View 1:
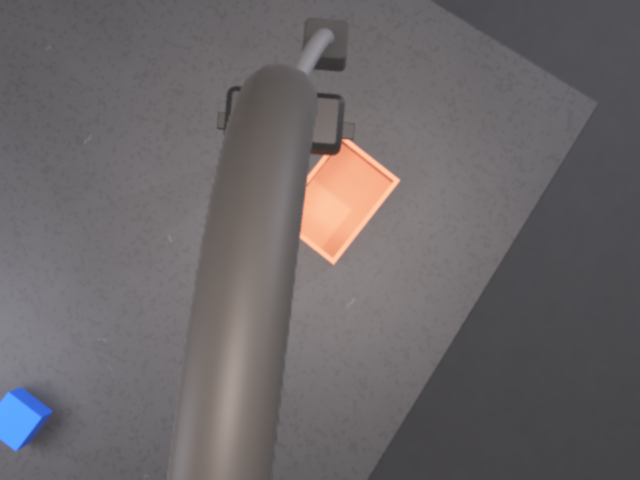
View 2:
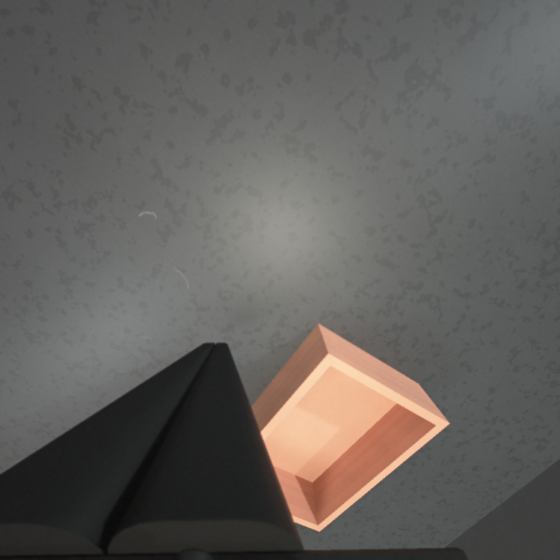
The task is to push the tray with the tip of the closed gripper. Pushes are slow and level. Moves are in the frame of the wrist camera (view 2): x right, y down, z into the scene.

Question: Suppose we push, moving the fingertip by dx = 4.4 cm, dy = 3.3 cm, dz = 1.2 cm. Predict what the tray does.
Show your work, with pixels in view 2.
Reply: The push goes from (215, 345) to (312, 405).
In view 2, it goes mostly right.
The center of mass is at (317, 428).
The push's line passes above the center of mass.
Pushing right, above the center of mass, turns it clockwise.
Answer: It slides, and turns clockwise by about 20° (seen from above).

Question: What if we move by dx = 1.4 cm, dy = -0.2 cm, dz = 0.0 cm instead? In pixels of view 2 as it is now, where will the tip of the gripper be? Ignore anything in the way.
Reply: (248, 340)

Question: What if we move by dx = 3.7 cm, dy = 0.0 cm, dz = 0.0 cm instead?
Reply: (298, 345)

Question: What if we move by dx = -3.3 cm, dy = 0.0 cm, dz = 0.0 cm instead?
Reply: (141, 345)

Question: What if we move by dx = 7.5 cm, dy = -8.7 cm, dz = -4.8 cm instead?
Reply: (490, 20)
